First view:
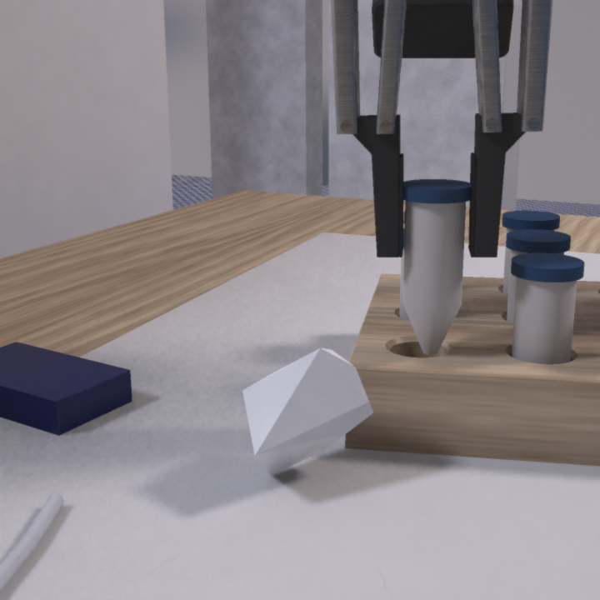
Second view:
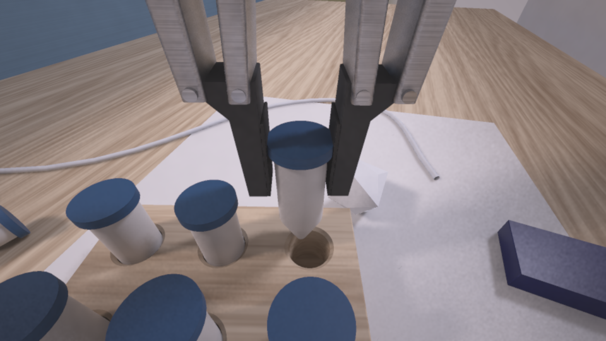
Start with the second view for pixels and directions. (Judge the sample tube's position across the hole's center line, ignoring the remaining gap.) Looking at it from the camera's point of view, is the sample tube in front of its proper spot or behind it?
behind

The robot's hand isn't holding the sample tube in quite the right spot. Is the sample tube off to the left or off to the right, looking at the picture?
It's off to the left.

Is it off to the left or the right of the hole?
left

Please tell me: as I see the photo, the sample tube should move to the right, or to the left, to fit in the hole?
To the right
